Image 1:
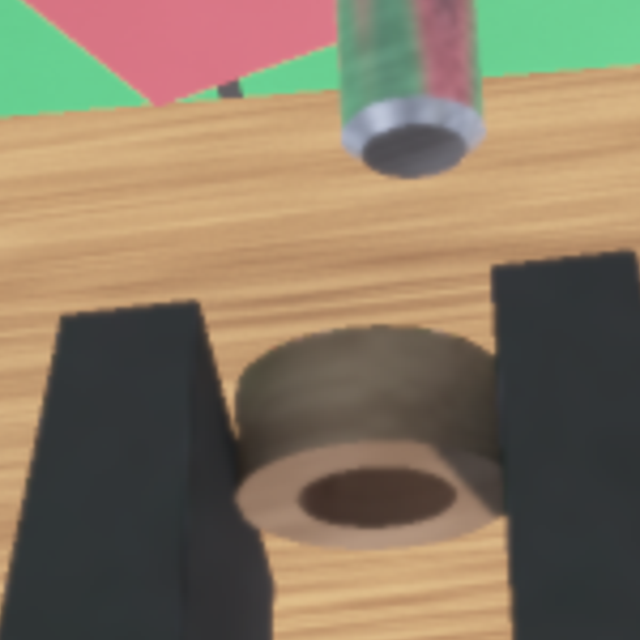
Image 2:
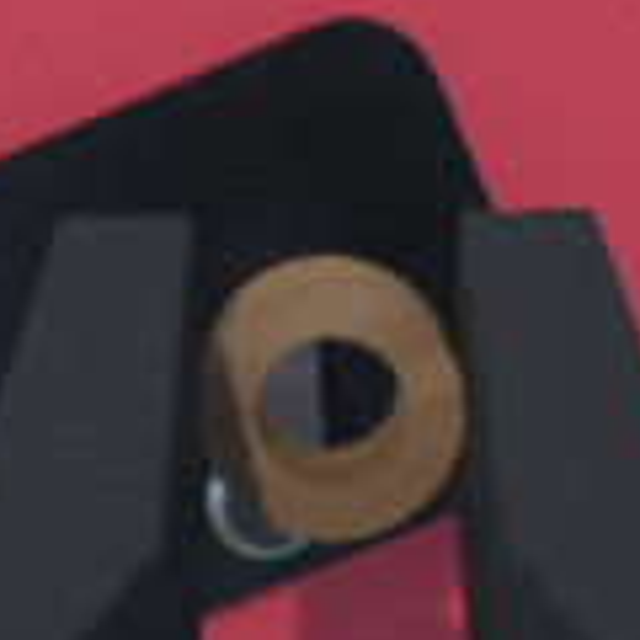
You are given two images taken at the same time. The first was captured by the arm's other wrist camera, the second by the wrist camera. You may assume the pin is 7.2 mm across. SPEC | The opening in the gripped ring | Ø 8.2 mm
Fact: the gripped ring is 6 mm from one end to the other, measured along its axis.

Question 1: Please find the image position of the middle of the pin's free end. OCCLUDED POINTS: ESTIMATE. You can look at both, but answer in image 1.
(414, 151)
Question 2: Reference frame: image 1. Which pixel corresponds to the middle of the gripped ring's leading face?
(372, 384)
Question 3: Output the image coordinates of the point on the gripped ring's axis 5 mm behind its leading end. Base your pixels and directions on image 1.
(376, 472)
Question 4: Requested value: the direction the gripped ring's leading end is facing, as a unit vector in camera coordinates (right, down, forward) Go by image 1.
[-0.02, -0.92, 0.38]
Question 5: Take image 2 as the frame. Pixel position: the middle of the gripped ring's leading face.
(327, 379)
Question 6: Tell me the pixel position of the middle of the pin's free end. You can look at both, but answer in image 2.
(266, 507)
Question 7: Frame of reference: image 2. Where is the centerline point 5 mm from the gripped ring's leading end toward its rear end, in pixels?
(329, 404)
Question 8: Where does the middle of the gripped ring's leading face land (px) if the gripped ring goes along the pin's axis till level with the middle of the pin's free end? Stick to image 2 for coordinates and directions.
(325, 345)
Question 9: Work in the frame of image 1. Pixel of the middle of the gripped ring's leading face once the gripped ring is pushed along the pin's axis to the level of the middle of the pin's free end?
(366, 254)
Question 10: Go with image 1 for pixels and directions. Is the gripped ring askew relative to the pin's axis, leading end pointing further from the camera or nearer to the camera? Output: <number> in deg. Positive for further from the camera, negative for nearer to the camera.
0
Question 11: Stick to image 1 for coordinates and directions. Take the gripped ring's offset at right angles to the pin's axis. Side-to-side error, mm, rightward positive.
-2.7 mm
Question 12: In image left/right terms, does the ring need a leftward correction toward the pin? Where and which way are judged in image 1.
No
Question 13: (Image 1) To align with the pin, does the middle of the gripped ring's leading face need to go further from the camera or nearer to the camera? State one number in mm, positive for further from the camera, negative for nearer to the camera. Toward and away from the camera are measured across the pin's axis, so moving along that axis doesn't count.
-10.3
